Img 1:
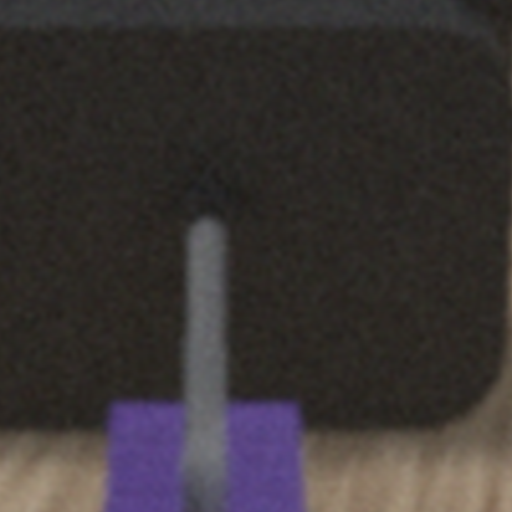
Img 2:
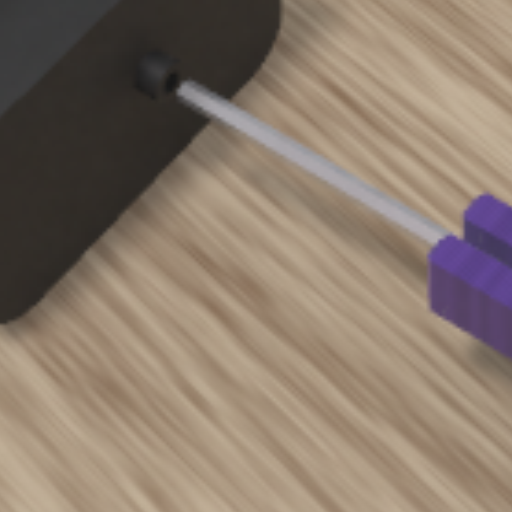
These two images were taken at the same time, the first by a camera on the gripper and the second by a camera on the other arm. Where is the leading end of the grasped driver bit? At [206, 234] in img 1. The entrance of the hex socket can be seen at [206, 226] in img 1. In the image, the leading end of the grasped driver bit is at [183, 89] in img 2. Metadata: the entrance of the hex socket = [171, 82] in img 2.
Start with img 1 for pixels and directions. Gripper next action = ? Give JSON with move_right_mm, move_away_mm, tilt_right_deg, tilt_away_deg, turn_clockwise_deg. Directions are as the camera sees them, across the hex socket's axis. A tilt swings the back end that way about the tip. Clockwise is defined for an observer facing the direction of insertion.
{"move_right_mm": 0.0, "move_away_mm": 0.2, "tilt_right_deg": 0, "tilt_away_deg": 0, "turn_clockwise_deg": 0}
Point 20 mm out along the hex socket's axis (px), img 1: [206, 317]
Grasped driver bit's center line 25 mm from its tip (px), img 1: [205, 352]
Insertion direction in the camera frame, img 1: [0.00, -0.40, 0.92]
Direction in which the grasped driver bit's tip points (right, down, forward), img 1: [0.00, -0.40, 0.92]
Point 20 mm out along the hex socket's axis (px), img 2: [287, 150]
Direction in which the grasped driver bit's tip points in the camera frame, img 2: [-0.81, -0.47, 0.33]
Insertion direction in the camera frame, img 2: [-0.82, -0.47, 0.33]
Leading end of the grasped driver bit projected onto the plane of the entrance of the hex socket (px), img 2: [171, 82]
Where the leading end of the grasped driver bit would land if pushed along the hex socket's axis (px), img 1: [206, 225]
